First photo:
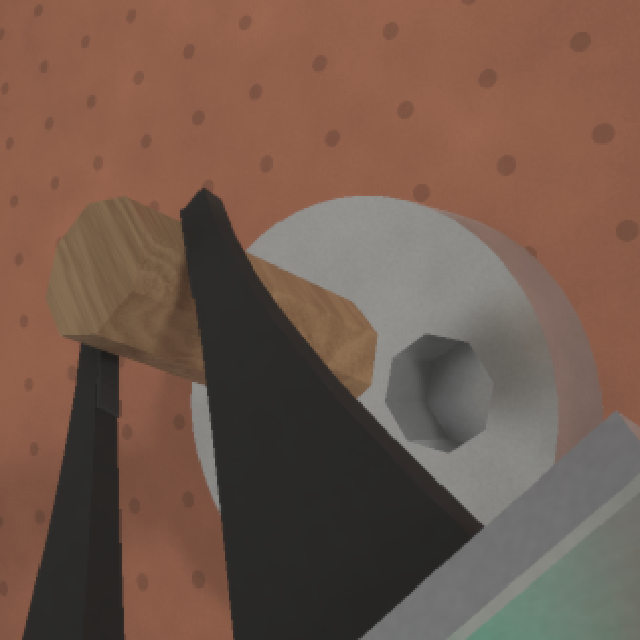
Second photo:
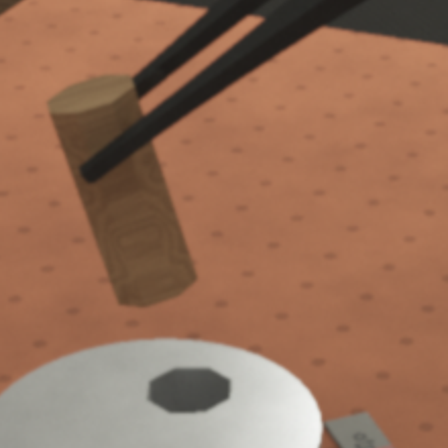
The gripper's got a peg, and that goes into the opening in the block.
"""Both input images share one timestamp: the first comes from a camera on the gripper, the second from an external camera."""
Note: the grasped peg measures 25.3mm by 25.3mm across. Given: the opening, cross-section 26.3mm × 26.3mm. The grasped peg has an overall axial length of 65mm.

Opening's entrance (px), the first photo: [437, 392]
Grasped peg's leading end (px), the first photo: [325, 359]
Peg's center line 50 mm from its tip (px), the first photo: [153, 290]
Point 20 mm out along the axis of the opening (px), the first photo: [392, 391]
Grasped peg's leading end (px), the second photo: [156, 284]
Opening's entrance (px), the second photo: [189, 389]
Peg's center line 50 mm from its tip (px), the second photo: [105, 139]
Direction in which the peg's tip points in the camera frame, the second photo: [0.22, 0.85, 0.48]
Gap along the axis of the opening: 39.0 mm
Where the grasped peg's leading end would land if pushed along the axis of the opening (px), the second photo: [163, 390]
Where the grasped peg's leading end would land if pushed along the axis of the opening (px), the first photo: [418, 364]
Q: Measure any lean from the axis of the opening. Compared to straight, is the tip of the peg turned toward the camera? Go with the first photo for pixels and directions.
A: Yes
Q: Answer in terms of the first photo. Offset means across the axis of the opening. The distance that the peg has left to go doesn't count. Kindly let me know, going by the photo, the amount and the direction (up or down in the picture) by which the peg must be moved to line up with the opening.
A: Down, 6.5 mm
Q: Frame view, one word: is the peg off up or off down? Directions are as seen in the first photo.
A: up
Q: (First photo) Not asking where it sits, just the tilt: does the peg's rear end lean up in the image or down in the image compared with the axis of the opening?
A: Up
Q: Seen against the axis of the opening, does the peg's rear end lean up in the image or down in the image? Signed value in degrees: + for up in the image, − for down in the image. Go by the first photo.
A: 13
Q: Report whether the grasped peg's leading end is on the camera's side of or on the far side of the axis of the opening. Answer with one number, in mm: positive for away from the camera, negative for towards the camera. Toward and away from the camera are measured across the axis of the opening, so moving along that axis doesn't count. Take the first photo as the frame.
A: 5.0
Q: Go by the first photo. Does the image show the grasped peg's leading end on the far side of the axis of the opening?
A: Yes
